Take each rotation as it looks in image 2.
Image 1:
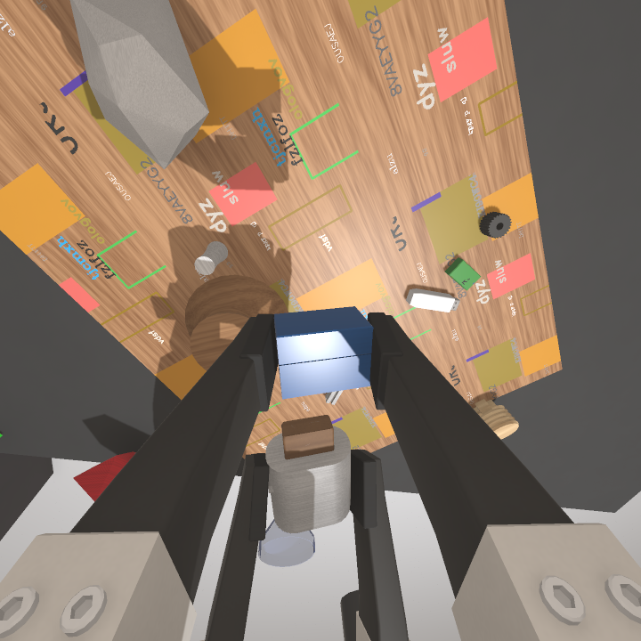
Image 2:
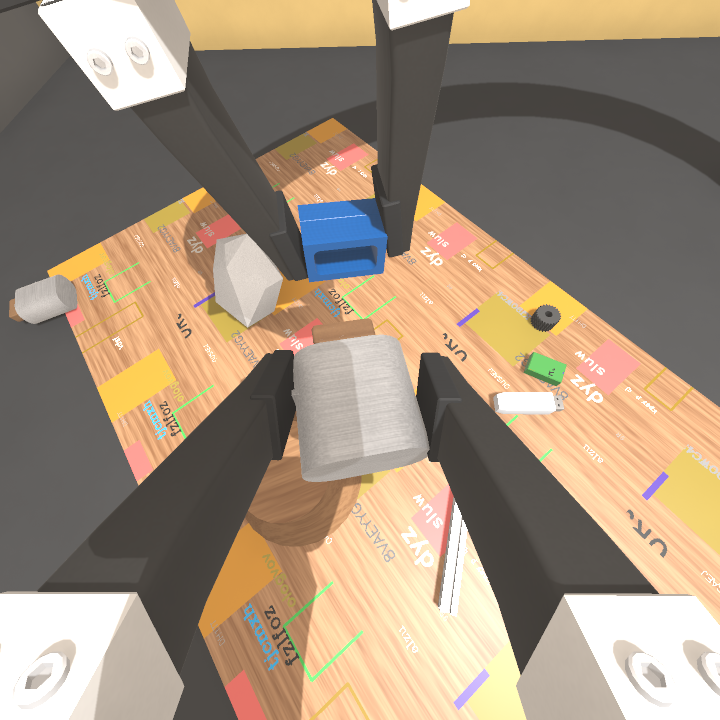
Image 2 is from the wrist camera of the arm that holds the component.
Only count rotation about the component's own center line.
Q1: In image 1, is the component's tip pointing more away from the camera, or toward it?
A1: Toward
